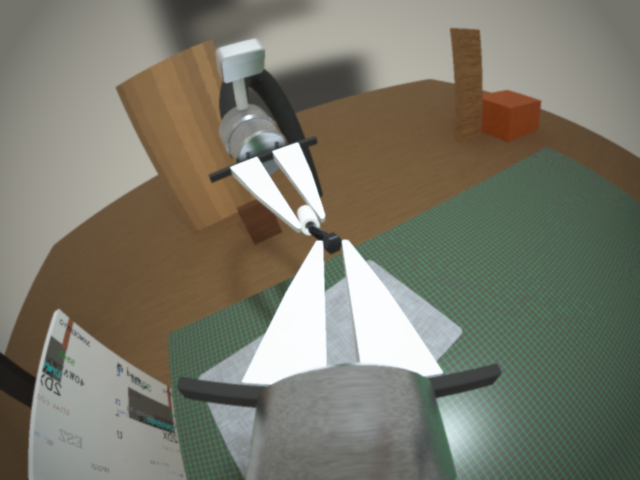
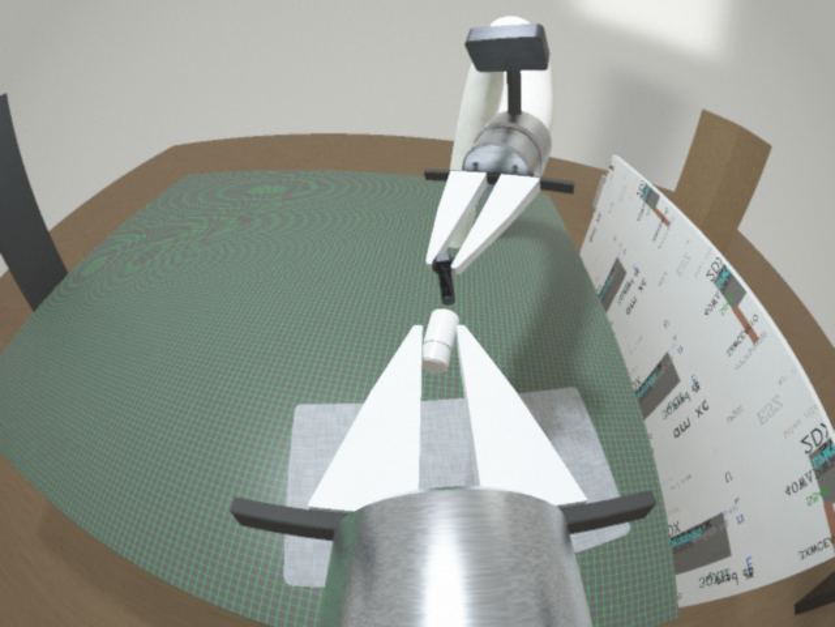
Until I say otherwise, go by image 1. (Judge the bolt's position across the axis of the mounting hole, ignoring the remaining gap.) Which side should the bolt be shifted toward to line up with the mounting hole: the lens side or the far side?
the far side
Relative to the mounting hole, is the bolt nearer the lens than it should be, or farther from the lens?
Nearer
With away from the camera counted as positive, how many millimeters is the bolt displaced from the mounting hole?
-2 mm
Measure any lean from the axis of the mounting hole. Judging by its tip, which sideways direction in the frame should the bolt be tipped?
Right
